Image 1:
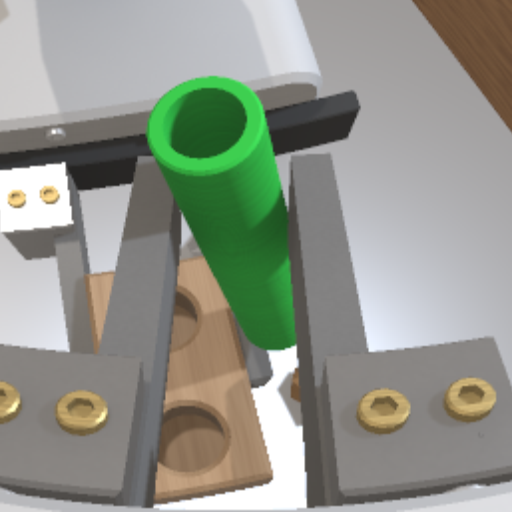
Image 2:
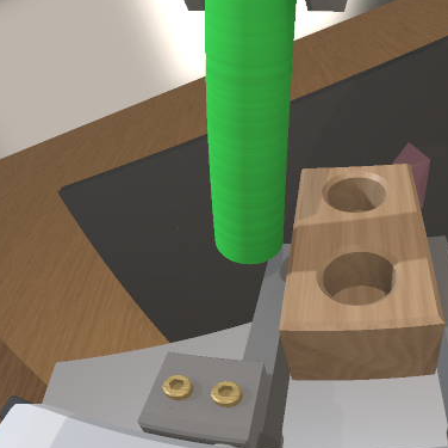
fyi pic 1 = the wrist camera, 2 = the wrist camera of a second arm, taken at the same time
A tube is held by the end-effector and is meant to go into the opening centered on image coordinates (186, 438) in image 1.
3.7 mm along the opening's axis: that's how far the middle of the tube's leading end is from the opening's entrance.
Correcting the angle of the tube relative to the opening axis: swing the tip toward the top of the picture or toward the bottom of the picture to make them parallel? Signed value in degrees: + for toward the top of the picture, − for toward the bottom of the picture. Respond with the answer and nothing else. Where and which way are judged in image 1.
0.6

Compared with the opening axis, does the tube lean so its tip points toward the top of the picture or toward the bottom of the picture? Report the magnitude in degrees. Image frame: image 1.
down, 0.6°

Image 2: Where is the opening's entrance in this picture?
x=356, y=190

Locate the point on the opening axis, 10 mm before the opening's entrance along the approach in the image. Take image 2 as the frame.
x=354, y=159

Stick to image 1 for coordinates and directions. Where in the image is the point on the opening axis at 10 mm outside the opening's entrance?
x=184, y=431

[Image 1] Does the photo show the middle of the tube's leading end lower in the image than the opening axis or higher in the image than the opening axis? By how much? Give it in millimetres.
higher, 26.0 mm

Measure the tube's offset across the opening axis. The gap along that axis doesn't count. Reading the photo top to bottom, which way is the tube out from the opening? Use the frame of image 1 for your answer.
Toward the top

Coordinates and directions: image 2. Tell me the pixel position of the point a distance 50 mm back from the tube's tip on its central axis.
x=249, y=23

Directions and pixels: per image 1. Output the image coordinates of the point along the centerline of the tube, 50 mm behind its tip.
x=244, y=233

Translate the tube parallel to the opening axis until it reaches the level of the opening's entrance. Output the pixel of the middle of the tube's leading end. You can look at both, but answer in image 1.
x=275, y=324

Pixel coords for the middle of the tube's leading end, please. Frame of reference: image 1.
x=276, y=319

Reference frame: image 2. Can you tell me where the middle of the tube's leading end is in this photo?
x=249, y=239

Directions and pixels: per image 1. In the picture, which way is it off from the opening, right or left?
right

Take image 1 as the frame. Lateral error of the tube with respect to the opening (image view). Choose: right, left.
Right

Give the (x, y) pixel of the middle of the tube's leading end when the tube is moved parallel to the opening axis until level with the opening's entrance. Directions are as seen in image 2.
x=251, y=250

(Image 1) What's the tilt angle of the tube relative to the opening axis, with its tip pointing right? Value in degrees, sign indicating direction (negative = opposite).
9.0

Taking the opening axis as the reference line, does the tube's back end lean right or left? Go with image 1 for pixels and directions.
left
